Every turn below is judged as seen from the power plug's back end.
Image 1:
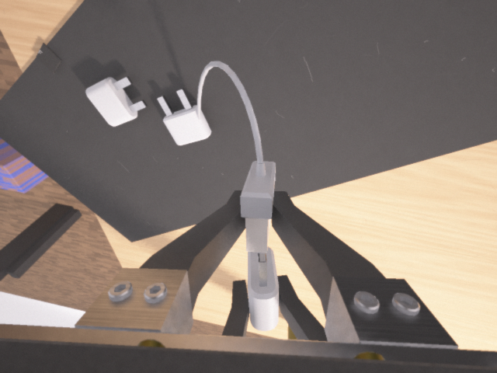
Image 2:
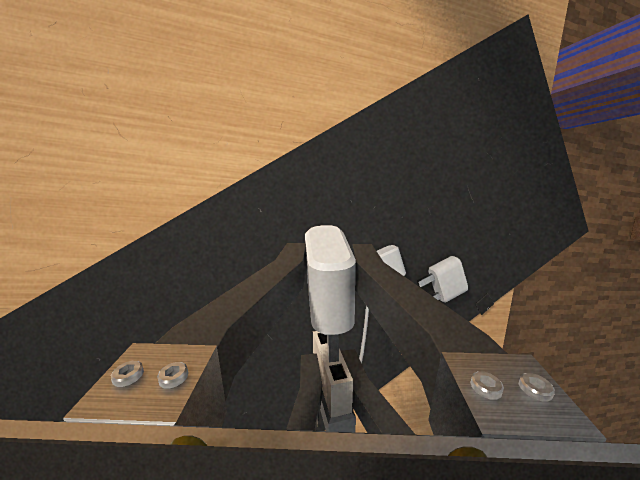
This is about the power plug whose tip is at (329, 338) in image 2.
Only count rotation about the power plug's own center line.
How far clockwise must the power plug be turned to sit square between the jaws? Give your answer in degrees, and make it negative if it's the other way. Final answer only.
7
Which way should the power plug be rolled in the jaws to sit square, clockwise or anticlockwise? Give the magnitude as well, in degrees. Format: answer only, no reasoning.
Clockwise, 7°
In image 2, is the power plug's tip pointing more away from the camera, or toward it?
Away
